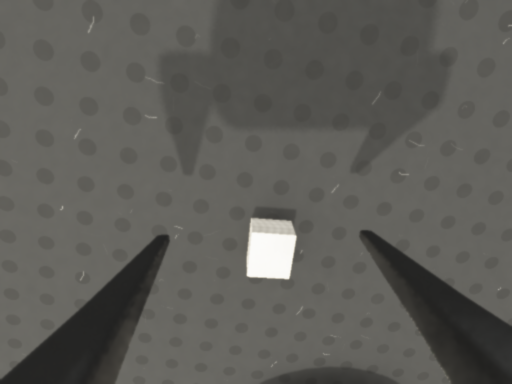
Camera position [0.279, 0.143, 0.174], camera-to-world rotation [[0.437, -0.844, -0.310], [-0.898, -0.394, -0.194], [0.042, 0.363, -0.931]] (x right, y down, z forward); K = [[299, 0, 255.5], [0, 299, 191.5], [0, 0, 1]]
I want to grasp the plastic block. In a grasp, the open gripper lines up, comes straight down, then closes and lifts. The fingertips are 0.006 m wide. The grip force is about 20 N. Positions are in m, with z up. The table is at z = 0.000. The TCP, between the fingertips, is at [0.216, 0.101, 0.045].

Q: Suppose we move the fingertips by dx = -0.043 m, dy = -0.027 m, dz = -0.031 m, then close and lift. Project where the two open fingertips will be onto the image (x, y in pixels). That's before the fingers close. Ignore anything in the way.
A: [197, 282] and [341, 277]

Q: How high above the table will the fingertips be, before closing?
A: 0.014 m

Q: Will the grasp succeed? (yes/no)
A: no

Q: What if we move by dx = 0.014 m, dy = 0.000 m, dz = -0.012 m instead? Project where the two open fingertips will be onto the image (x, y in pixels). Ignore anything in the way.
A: [184, 204] and [366, 201]
